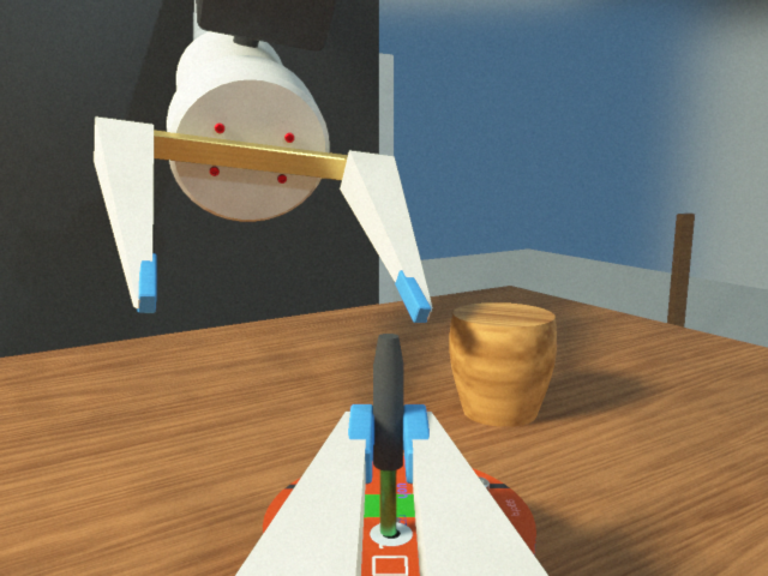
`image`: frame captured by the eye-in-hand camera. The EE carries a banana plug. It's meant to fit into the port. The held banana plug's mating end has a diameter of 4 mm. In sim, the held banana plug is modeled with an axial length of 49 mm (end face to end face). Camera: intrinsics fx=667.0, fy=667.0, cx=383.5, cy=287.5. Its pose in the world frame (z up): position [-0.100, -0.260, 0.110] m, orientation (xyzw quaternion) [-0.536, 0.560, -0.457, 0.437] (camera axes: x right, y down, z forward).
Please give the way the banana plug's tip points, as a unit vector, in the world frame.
[0.00, 0.00, -1.00]
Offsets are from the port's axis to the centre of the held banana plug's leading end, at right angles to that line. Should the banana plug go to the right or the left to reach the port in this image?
The right
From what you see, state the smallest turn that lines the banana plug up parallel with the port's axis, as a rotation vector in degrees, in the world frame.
[0, 0, 0]
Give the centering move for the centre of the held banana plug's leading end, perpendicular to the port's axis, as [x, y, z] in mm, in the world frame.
[0.1, -0.7, 0.0]
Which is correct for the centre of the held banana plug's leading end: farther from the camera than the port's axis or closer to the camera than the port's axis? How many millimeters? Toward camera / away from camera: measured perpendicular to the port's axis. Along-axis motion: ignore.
0 mm
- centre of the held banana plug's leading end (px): (388, 533)
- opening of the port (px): (391, 533)
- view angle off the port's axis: 58°
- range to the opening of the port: 17.1 cm
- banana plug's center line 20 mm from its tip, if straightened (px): (388, 456)
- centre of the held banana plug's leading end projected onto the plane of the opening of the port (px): (388, 534)
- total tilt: 0°
